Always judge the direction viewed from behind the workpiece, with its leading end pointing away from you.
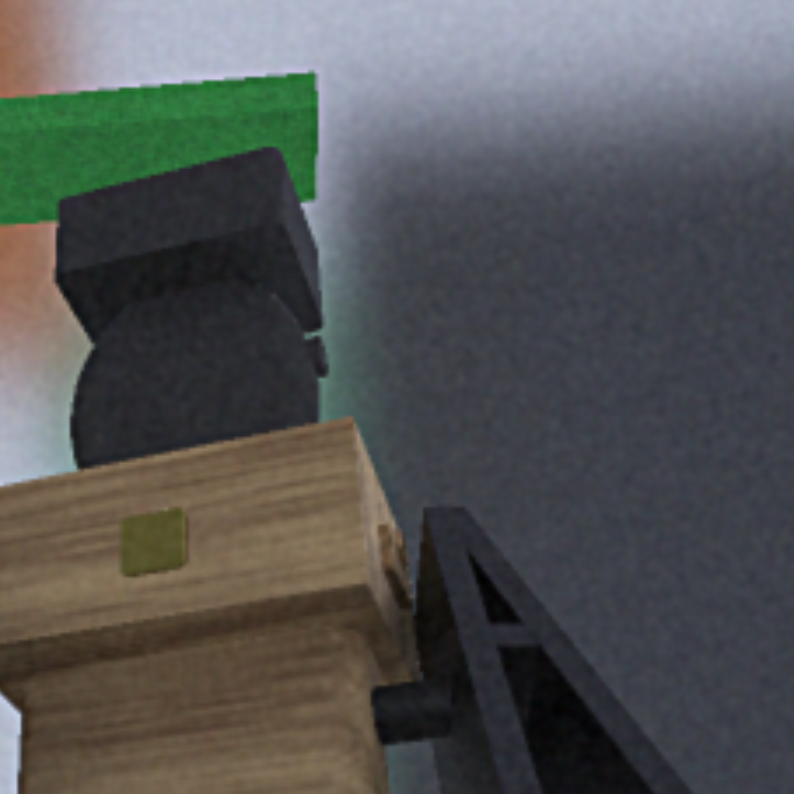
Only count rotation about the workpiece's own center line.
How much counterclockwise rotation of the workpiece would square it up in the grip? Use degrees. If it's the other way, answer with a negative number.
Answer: -17
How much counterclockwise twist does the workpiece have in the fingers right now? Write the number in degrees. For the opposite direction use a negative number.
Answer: 17
